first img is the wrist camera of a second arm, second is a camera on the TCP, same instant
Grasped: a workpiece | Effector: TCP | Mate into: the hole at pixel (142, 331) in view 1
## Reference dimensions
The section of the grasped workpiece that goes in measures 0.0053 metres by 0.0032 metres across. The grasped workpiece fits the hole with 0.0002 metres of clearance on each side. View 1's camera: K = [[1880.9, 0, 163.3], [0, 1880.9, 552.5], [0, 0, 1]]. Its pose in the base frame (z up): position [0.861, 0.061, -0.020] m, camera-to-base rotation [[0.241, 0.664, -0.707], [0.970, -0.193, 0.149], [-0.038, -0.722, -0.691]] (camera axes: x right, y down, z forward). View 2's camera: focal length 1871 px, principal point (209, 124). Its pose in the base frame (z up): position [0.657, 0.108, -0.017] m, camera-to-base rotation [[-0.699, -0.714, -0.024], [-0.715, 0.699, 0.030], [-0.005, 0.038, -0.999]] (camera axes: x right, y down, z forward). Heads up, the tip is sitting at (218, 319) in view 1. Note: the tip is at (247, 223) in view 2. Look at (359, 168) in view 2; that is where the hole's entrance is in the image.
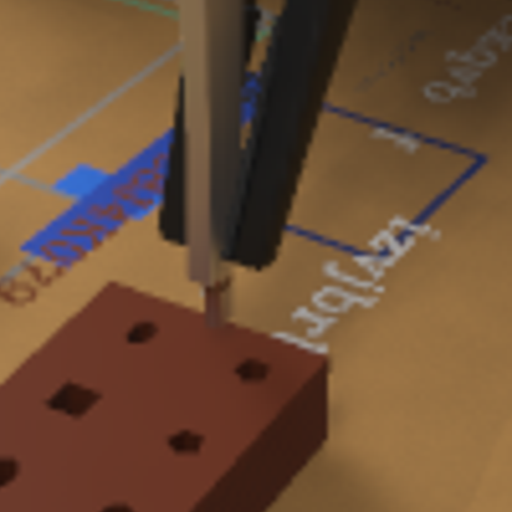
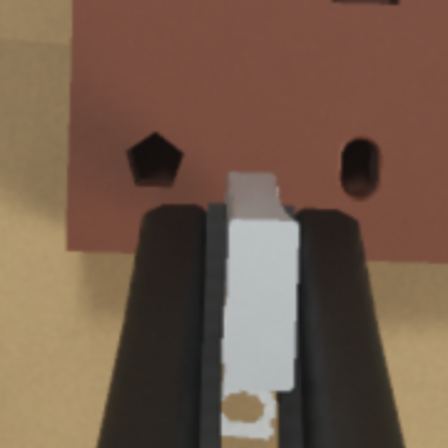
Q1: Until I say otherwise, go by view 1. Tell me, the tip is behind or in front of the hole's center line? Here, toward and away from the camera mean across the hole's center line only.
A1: In front

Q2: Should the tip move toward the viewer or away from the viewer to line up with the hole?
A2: Away

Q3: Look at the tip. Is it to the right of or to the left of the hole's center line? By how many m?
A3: Right, 0.0114 m

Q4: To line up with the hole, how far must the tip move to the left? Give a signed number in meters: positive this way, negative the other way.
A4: 0.0114

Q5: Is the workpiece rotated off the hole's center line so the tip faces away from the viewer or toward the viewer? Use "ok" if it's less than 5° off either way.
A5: ok
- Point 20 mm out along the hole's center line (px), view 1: (135, 218)
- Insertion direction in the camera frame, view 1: [0.04, 0.72, 0.69]
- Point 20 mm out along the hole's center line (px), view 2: (377, 183)
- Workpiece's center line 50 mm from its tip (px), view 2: (259, 293)
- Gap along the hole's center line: 0.0028 m
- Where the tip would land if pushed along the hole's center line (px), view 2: (247, 220)
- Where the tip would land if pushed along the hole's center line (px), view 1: (219, 334)

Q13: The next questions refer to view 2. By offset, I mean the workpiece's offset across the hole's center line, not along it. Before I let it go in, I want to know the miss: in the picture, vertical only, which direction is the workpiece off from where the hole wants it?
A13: Down

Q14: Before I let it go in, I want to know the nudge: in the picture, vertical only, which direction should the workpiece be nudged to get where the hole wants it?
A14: Up
